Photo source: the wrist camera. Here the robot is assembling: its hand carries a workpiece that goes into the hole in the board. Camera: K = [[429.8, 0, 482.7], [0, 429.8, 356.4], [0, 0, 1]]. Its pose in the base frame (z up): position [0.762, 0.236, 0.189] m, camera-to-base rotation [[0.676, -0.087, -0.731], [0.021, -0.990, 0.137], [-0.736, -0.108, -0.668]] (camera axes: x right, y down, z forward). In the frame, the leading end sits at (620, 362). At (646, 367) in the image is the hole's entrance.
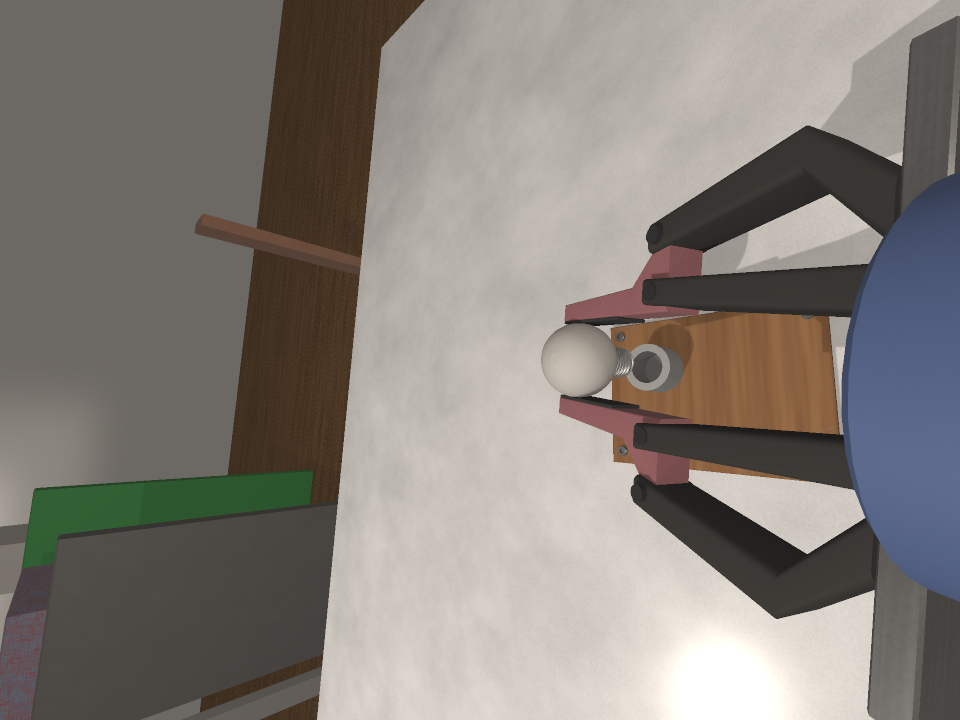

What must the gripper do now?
Swing the workpiece's rear end 4 deg up in the image, pivoting on its leading end. Shift the workpiece 0.7 mm toward the camera. Then slide it straight in.

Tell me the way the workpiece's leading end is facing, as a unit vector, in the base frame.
[0.03, 0.06, -1.00]

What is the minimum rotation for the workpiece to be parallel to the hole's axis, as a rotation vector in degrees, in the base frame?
[-4, 2, 0]

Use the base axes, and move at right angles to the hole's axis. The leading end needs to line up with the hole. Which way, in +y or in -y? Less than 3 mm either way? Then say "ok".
ok

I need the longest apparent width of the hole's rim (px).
32 px

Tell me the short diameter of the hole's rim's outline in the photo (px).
30 px

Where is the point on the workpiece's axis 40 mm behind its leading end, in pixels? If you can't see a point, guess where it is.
(555, 358)

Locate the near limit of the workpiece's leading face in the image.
(634, 365)

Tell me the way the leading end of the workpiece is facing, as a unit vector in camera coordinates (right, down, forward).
[0.76, 0.04, 0.65]

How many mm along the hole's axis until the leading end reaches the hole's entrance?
19.7 mm

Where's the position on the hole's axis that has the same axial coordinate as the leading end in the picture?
(622, 362)

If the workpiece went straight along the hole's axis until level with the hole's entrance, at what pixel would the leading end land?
(645, 367)
